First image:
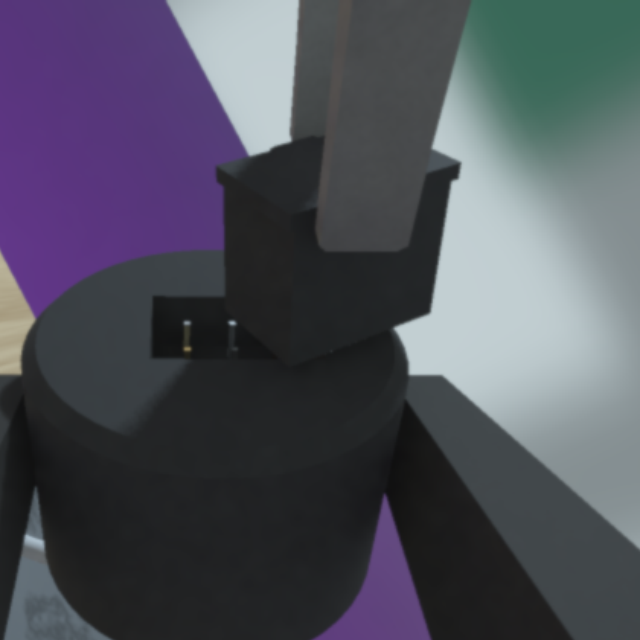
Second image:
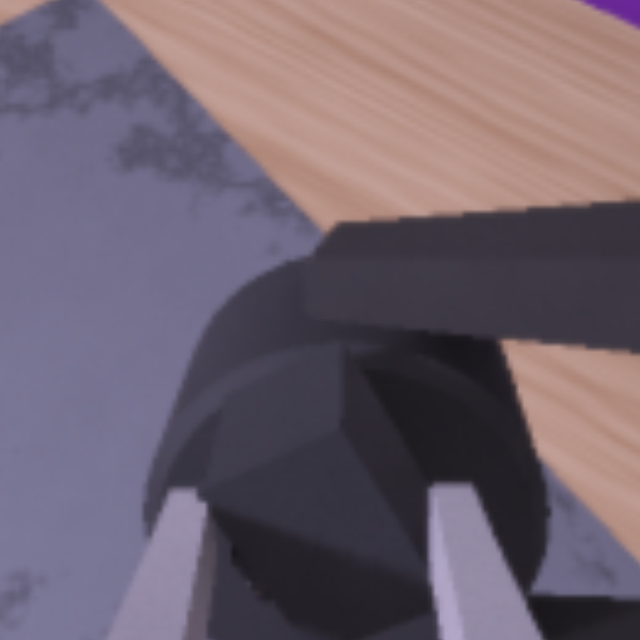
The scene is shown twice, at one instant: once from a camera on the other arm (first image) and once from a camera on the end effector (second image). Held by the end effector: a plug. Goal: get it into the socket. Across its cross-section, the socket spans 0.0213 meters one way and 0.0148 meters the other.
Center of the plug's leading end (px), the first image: [326, 313]
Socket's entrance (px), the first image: [234, 325]
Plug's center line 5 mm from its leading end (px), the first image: [328, 279]
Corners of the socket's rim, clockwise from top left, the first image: [152, 295], [310, 296], [326, 359], [149, 359]
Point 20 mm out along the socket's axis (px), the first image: [242, 177]
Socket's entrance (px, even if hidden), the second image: [330, 519]
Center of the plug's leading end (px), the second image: [329, 440]
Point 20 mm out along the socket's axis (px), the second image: [325, 628]
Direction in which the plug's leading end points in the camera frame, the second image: [0.02, -0.48, 0.88]
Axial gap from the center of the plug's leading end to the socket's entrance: 1.8 mm
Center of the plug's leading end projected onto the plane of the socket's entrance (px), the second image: [329, 432]
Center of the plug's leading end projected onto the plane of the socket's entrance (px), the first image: [324, 325]
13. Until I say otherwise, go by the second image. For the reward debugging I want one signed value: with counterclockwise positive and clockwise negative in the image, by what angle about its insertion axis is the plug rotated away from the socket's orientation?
28°
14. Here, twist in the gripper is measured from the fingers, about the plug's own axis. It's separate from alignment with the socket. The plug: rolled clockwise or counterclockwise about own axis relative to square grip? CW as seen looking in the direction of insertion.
Counterclockwise
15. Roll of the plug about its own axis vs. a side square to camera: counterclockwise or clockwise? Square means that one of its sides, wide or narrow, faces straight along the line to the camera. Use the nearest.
Counterclockwise
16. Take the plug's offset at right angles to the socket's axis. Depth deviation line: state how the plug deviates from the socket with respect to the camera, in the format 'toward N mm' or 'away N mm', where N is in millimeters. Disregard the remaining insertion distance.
toward 11.5 mm
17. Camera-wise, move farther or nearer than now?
Farther
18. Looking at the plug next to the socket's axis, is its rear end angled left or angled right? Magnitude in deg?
Right, 1°
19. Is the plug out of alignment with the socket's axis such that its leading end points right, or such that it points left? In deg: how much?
Left, 1°
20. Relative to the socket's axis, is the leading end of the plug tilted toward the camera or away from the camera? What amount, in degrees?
Toward, 3°
